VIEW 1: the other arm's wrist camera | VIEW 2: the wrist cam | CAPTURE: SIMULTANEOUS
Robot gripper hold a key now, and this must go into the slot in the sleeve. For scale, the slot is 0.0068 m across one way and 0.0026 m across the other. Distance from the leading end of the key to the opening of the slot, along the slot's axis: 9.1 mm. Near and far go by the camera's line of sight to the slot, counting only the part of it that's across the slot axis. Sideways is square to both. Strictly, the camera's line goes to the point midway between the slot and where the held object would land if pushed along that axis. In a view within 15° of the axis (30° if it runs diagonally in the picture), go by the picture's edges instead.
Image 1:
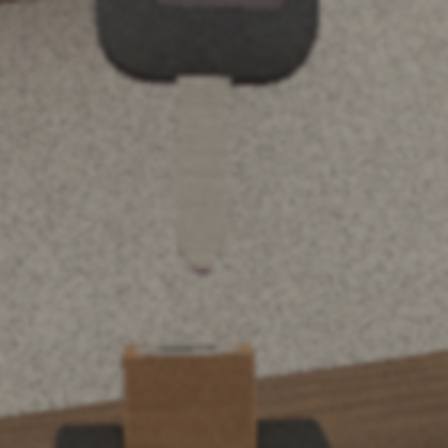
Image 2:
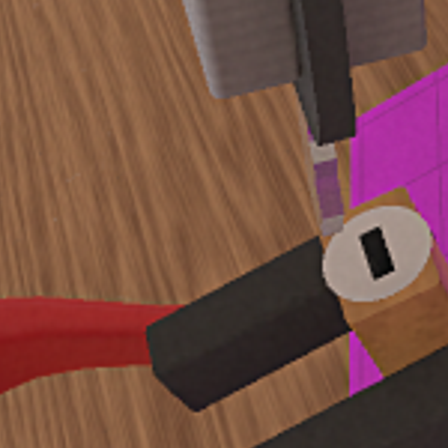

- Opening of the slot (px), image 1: (187, 348)
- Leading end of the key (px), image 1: (203, 271)
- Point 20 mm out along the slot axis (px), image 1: (183, 175)
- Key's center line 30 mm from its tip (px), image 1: (206, 20)
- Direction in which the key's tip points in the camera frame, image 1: [-0.02, 0.99, -0.12]
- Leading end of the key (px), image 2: (330, 227)
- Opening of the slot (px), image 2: (377, 253)
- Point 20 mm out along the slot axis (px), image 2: (308, 140)
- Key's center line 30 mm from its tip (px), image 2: (300, 19)
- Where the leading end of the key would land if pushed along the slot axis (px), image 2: (361, 275)
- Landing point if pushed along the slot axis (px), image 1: (205, 350)
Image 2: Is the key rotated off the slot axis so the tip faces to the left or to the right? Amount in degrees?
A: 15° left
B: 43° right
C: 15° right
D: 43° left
A
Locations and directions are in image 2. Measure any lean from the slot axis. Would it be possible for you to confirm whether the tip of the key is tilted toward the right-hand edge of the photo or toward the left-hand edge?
It is tilted toward the left-hand edge.
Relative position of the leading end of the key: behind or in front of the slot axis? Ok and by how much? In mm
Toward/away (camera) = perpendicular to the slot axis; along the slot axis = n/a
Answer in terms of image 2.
In front, 1.6 mm
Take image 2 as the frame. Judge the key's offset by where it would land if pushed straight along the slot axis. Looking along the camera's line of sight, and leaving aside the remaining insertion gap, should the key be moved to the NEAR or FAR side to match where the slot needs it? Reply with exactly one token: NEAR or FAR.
FAR
